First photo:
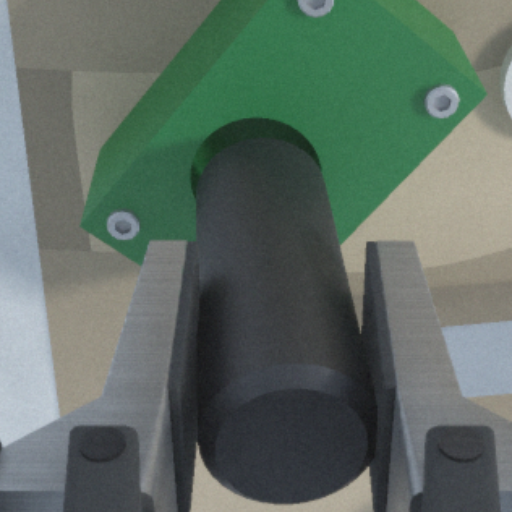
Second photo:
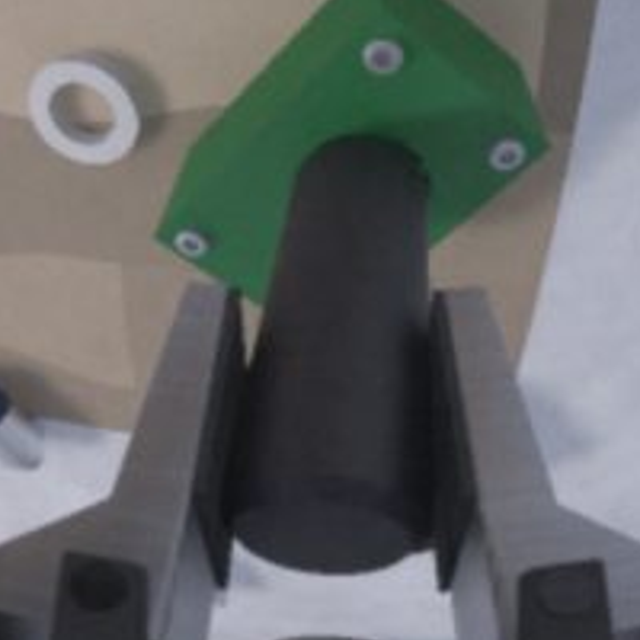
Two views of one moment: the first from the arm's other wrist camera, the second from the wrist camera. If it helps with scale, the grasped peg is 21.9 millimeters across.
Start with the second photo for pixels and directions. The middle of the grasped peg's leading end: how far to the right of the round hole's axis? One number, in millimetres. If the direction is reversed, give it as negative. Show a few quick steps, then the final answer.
Tip at [360, 187], round hole at [364, 188]
Gap along the axis ≈ 1.9 mm
Pushed straight in, it lands at [360, 180]
Its miss has a component of 4.1 px left
Scale that way ≈ 5.99 px/mm
Offset = 4.1 / 5.99 = 0.7 mm
Answer: -0.7
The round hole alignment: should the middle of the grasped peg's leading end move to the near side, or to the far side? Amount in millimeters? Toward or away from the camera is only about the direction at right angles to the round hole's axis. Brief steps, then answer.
The second photo: tip at [360, 187], round hole at [364, 188]
The first photo: tip at [260, 191], round hole at [256, 178]
Let g be the gap along the axis, d the offset away from the second photo's camera, and s the offset to the right in the second photo
s ≈ -0.7 mm
In the second photo it looks -0.1 mm out along the axis: 0.6 g + 0.8 d = -0.1
In the first photo it looks 2.3 mm out along the axis: 0.45 g - 0.89 d - 0.02 s = 2.3
Solving: g = 1.9 mm, d = -1.6 mm
Answer: far side, 1.6 mm
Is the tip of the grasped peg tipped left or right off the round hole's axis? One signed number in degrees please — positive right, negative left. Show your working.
Tip at [360, 187]
50 mm back along its center line: [333, 438]
If it were straight, that would be at [349, 442]
The difference has a component of 16.1 px left
At about 9.03 px/mm, that's 16.1 / 9.03 = 1.8 mm
Its back end leans asin(1.8 / 50) = 2° that way, so its tip points right
Answer: 2
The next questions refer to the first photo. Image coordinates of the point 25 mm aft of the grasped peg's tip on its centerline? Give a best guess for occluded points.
[270, 270]
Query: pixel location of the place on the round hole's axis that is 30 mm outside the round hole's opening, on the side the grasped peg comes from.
[259, 271]
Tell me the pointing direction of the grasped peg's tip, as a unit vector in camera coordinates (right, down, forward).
[-0.07, -0.51, 0.86]
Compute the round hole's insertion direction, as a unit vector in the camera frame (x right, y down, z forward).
[-0.04, -0.50, 0.86]
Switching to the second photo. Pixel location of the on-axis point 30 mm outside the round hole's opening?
[360, 317]
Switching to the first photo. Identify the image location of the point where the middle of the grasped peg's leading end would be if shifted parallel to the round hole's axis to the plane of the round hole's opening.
[260, 186]
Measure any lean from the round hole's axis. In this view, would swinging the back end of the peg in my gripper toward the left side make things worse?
No
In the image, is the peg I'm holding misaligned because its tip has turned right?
No
